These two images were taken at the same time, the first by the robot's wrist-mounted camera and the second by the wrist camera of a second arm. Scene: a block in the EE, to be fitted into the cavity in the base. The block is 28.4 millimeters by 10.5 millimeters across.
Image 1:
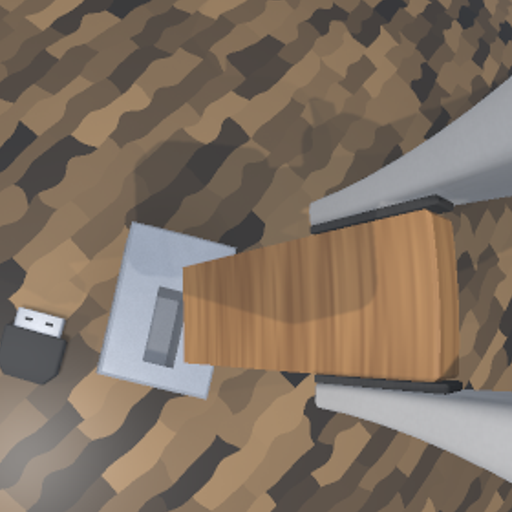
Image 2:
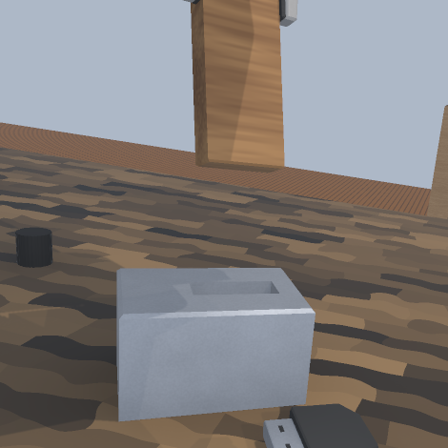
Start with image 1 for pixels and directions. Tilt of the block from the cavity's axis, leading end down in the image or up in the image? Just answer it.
up
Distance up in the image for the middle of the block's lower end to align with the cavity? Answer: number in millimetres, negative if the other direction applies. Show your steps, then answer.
Leading end at x=196, y=315, cavity at x=166, y=326
Gap along the axis ≈ 43.5 mm
Pushed straight in, it lands at x=171, y=328
Its miss has a component of 1.5 px down in the image
Scale that way ≈ 2.53 px/mm
Offset = 1.5 / 2.53 = 0.6 mm
=> 0.6
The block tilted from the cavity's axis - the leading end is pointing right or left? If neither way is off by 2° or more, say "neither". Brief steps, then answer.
Leading end at x=196, y=315
50 mm back along its center line: x=322, y=305
If it were straight, that would be at x=252, y=285
The difference has a component of 75.2 px right
At about 4.17 px/mm, that's 75.2 / 4.17 = 18.0 mm
Its back end leans asin(18.0 / 50) = 21° that way, so its leading end points left
=> left
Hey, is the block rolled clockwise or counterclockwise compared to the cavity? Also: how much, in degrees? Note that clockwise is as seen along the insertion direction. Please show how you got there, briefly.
Across its leading end, its midline runs from x=195, y=271 to x=196, y=359
Matched to the cavity, that would run from x=204, y=273 to x=187, y=358
So it's rolled about 15° counterclockwise
=> counterclockwise, 15°
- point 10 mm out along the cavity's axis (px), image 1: x=170, y=324
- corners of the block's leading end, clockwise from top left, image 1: x=183, y=270, x=207, y=272, x=208, y=359, x=184, y=360
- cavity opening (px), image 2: x=234, y=287
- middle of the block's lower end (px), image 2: x=241, y=167
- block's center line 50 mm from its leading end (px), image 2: x=236, y=24
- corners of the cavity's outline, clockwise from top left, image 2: x=188, y=282, x=271, y=281, x=279, y=293, x=193, y=295
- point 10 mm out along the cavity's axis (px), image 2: x=235, y=261
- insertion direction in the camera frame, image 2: [-0.12, 0.94, 0.31]
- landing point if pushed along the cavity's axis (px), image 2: x=233, y=285
